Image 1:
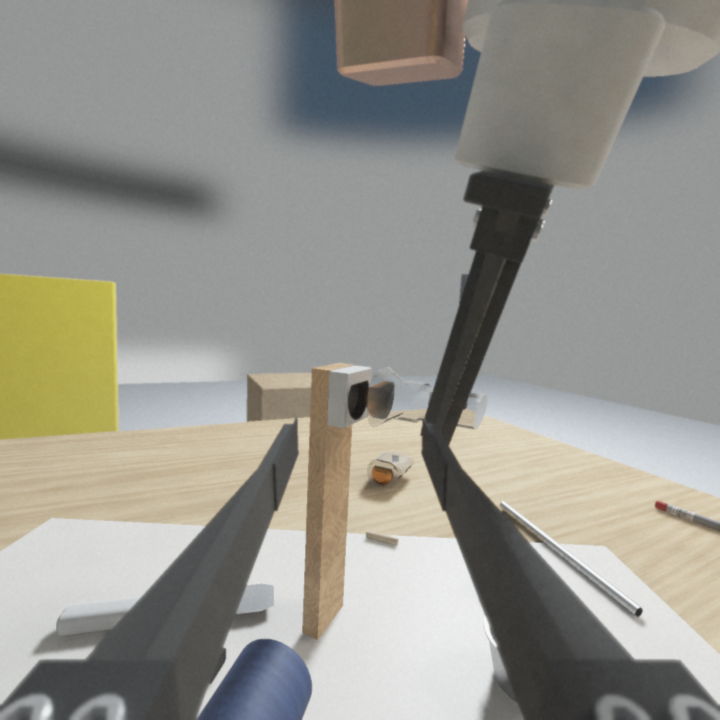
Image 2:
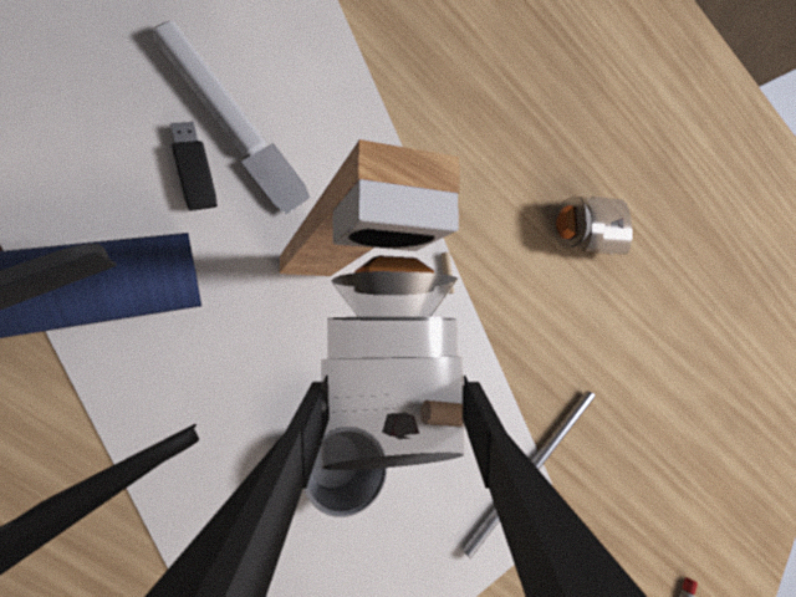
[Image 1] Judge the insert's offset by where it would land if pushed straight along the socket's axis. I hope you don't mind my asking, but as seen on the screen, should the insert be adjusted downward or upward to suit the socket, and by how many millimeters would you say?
Downward, 1.8 mm
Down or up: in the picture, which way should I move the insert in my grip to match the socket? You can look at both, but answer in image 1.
down
